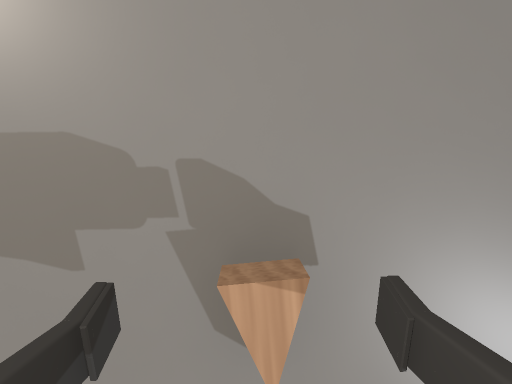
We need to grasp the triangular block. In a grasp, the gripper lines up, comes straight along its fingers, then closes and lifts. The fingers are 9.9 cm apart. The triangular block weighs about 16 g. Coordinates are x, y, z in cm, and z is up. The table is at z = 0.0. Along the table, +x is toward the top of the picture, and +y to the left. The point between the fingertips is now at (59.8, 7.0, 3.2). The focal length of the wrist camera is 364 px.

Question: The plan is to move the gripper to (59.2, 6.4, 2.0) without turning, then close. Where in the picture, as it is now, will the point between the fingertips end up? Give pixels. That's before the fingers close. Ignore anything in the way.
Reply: (263, 305)

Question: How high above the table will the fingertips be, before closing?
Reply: 2.0 cm

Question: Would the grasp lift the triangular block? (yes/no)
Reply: yes
